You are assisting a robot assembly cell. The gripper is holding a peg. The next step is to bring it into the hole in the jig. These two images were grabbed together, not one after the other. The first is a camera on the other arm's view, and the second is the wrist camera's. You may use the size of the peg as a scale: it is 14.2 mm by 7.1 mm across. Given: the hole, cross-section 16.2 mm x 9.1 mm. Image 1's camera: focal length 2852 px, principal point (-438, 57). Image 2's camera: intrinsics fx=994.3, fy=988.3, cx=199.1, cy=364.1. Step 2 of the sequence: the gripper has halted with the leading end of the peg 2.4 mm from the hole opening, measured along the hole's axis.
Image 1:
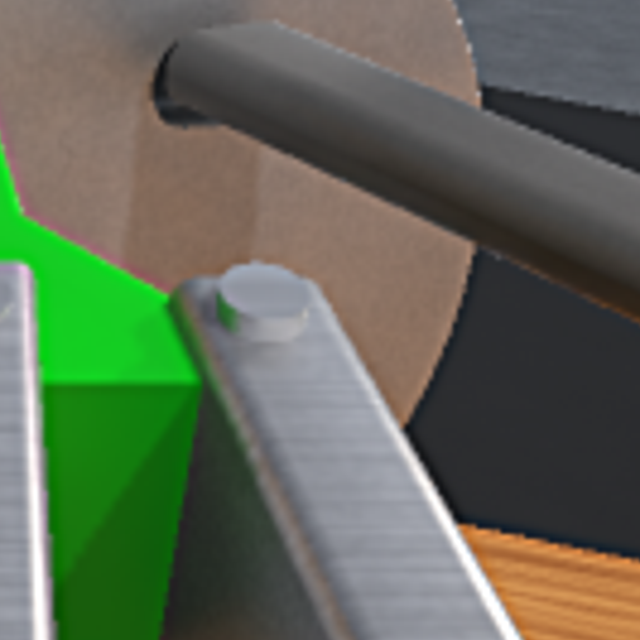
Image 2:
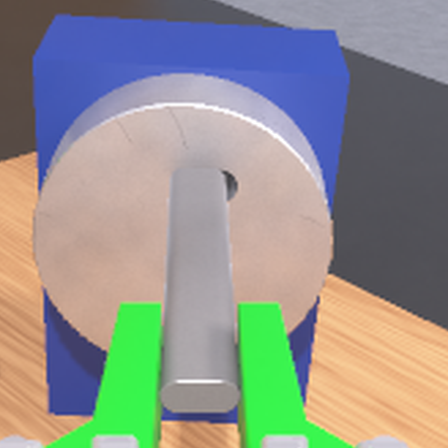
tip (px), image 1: (226, 62)
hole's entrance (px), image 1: (225, 78)
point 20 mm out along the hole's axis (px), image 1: (375, 149)
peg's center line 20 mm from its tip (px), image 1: (383, 132)
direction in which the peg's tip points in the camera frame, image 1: [-0.46, -0.29, 0.84]
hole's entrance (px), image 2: (206, 186)
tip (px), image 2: (197, 180)
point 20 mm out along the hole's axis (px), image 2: (204, 219)
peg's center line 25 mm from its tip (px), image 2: (198, 223)
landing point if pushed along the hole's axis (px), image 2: (197, 176)
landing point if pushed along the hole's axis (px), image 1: (209, 54)

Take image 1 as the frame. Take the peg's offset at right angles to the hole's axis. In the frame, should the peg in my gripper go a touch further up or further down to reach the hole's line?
down

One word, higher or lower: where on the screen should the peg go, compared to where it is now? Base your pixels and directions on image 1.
lower

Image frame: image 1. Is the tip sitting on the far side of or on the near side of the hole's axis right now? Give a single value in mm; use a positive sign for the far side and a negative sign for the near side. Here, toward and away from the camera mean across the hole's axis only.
-3.0

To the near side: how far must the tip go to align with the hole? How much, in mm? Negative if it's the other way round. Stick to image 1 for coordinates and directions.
-3.0
